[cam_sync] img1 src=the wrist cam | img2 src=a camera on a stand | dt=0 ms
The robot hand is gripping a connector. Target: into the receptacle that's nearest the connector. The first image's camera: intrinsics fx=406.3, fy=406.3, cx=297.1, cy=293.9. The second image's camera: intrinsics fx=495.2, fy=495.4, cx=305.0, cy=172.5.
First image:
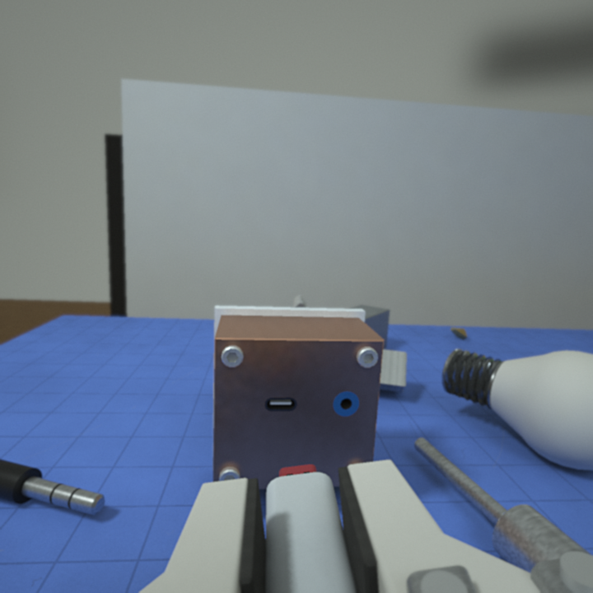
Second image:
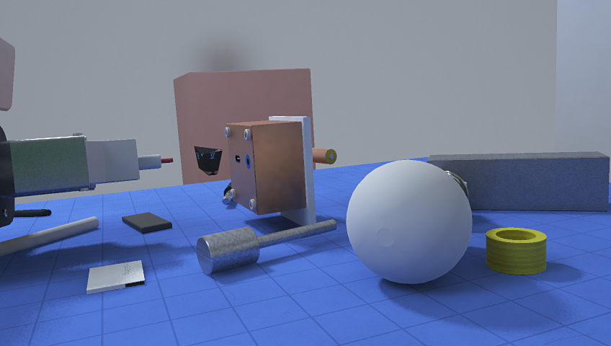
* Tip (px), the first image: (297,470)
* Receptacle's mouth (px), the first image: (280,404)
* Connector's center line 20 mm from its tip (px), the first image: (305,538)
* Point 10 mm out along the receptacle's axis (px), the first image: (283,419)
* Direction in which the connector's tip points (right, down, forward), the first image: [-0.06, -0.17, 0.98]
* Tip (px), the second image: (172,160)
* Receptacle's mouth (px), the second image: (237,158)
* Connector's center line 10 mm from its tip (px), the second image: (155,161)
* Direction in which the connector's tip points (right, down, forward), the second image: [0.93, -0.10, 0.35]
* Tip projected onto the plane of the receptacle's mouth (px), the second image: (237,153)
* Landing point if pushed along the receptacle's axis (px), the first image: (282,394)

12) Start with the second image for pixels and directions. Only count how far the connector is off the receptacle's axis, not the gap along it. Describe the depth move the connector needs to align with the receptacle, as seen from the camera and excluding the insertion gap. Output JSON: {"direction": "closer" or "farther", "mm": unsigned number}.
{"direction": "farther", "mm": 1}

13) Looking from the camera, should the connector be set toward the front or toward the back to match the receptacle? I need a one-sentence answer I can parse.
It should be set toward the back.

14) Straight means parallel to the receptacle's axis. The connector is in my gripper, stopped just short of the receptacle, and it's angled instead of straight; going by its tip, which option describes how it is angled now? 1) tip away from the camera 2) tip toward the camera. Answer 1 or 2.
2

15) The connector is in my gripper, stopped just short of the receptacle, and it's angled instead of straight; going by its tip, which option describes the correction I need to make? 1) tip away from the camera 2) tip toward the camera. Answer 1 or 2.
1

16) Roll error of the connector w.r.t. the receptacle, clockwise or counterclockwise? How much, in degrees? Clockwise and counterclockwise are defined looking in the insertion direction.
8° counterclockwise
